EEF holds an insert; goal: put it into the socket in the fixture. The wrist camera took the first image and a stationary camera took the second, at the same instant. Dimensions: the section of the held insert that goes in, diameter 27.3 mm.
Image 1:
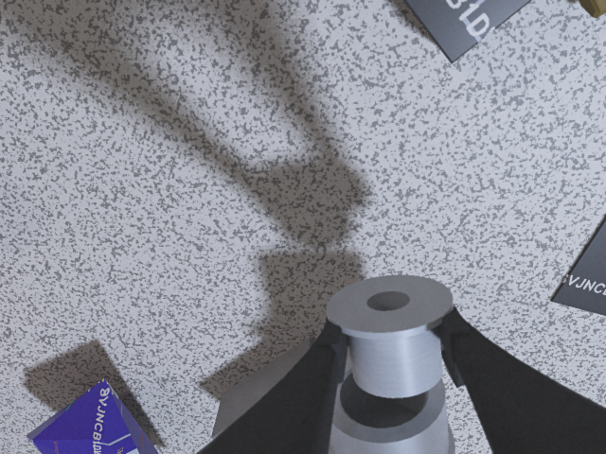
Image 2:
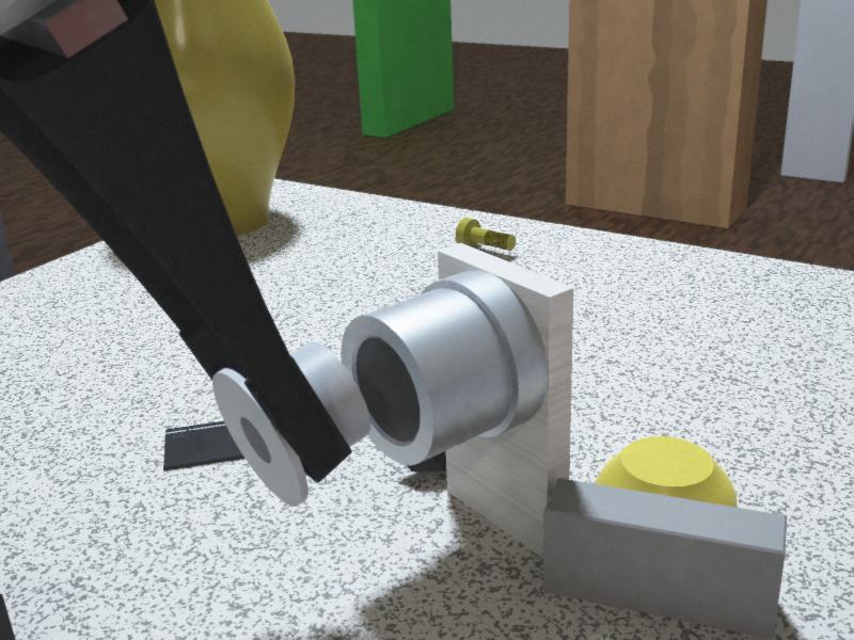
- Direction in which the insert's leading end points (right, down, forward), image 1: [0.17, 0.94, 0.30]
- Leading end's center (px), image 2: [336, 389]
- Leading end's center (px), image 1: [397, 370]
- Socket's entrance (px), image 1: [381, 390]
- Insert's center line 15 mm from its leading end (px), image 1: [391, 327]
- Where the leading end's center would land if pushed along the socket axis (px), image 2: [371, 376]
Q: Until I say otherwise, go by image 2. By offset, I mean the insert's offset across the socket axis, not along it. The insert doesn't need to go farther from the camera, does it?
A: No, it doesn't.
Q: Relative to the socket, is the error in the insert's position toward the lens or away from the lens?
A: Away from the lens
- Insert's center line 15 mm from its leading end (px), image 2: [286, 421]
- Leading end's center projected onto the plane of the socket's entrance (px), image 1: [400, 394]
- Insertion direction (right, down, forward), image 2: [0.79, -0.29, 0.54]
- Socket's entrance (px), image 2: [384, 391]
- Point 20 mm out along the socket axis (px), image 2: [316, 418]
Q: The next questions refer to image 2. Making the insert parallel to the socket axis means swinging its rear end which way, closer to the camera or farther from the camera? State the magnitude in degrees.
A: 6° closer
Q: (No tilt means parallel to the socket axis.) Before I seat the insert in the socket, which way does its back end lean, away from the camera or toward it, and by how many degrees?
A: Away from the camera, by 6 degrees.
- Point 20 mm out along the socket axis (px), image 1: [375, 344]
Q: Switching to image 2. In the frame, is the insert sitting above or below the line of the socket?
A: Above
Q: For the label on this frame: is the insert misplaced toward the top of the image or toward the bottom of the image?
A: Top
